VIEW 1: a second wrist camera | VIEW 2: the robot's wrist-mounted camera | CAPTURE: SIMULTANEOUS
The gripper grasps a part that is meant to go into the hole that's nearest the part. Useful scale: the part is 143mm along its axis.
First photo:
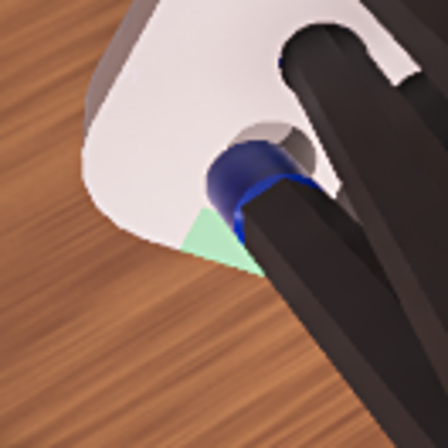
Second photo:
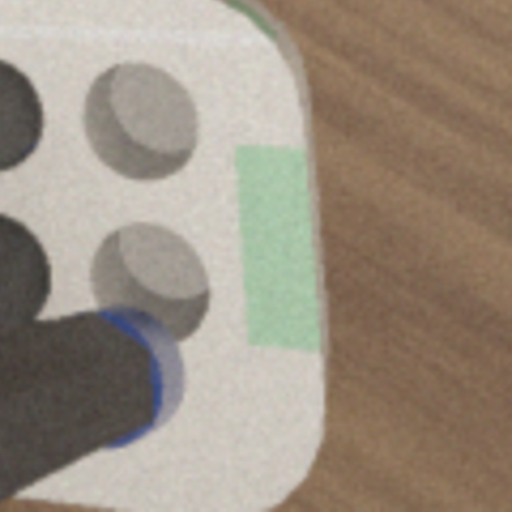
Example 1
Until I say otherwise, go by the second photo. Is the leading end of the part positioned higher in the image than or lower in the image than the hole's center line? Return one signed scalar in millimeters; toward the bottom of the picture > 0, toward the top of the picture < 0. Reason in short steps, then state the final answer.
Leading end at (127, 369), hole at (149, 284)
Gap along the axis ≈ 13.9 mm
Pushed straight in, it lands at (145, 333)
Its miss has a component of 49.9 px toward the bottom of the picture
Scale that way ≈ 11.4 px/mm
Offset = 49.9 / 11.4 = 4.4 mm
Final answer: +4.4

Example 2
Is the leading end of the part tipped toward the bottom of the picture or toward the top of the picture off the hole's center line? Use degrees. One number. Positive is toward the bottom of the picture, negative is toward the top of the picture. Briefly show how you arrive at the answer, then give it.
Leading end at (127, 369)
30 mm back along its center line: (55, 394)
If it were straight, that would be at (78, 469)
The difference has a component of 72.1 px toward the top of the picture
At about 15.1 px/mm, that's 72.1 / 15.1 = 4.8 mm
Its tail end leans asin(4.8 / 30) = 9° that way, so its leading end points toward the bottom of the picture
Final answer: +9

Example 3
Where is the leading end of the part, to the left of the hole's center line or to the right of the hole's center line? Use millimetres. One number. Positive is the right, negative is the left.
-0.7

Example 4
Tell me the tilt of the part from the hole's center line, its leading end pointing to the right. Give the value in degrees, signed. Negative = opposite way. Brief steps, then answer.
Leading end at (127, 369)
30 mm back along its center line: (55, 394)
If it were straight, that would be at (78, 469)
The difference has a component of 20.2 px to the left
At about 14.08 px/mm, that's 20.2 / 14.08 = 1.4 mm
Its tail end leans asin(1.4 / 30) = 3° that way, so its leading end points to the right
Final answer: +3

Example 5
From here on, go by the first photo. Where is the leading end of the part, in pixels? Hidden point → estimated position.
(250, 177)

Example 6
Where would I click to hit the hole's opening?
(271, 161)

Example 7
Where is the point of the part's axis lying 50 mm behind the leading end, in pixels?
(408, 360)

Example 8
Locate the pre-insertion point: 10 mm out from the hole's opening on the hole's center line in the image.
(280, 185)

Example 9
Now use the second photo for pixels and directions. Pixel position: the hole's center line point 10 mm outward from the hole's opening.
(137, 306)

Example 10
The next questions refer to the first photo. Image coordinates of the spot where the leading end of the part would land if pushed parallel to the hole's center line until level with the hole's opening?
(239, 143)

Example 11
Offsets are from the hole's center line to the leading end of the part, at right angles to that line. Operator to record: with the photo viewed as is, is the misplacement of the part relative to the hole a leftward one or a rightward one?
Leftward

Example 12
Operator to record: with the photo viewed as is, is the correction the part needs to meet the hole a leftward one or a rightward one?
Rightward
